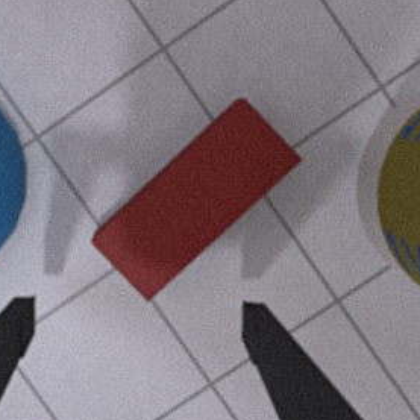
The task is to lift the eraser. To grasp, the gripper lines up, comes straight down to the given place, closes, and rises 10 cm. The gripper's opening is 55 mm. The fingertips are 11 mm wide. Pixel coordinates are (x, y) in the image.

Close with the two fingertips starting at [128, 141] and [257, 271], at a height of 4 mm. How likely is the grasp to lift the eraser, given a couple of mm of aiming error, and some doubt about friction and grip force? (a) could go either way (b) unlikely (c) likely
c
